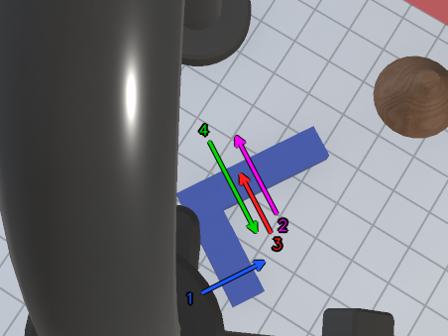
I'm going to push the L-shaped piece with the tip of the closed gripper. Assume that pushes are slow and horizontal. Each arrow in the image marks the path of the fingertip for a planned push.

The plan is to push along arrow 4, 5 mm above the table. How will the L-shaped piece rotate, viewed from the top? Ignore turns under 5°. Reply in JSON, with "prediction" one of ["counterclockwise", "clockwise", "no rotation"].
{"prediction": "no rotation"}
